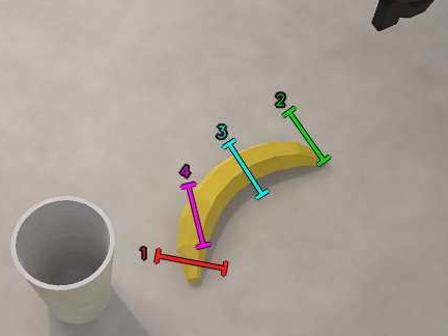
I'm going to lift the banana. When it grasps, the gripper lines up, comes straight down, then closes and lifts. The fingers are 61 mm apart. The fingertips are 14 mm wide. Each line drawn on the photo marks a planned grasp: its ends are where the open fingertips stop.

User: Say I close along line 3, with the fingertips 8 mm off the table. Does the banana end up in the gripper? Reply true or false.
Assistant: true
